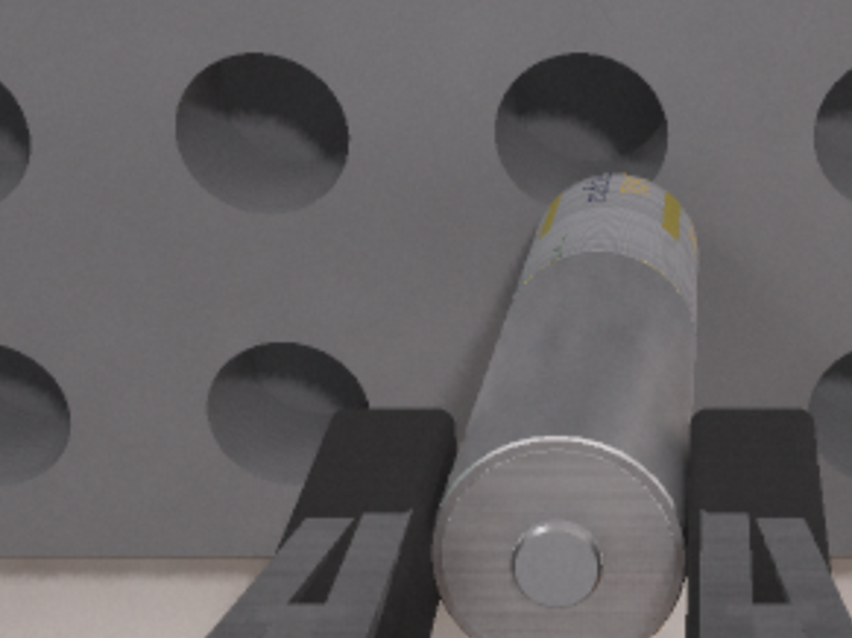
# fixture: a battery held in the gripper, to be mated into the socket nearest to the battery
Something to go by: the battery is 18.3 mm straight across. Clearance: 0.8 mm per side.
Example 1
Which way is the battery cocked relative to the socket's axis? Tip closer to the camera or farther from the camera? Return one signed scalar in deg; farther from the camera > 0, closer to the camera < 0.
6

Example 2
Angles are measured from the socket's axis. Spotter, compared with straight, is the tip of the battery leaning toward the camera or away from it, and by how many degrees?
Away from the camera, 6°

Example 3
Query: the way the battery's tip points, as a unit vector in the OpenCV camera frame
[0.00, -0.20, 0.98]

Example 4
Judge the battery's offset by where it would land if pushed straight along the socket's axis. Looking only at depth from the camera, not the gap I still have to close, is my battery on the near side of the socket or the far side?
It's on the far side.

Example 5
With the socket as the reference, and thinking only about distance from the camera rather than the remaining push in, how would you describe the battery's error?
Further from the camera than the target

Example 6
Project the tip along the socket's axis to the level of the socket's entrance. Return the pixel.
[619, 225]

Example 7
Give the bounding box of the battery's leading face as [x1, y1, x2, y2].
[535, 173, 697, 327]

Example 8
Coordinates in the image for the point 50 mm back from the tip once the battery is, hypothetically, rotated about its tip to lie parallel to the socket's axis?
[581, 522]

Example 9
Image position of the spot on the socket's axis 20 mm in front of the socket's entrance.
[565, 207]

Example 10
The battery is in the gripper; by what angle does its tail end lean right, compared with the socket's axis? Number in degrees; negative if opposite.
-1

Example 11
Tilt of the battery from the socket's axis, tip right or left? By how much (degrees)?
right, 1 deg

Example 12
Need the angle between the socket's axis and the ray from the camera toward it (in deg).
22 deg

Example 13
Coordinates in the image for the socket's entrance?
[581, 135]

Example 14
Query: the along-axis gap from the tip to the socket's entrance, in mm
7.0 mm

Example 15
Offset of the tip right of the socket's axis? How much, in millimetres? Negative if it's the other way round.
6.1

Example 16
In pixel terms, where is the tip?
[616, 251]

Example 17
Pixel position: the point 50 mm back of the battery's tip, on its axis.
[576, 459]

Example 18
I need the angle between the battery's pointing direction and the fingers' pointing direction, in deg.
8 deg
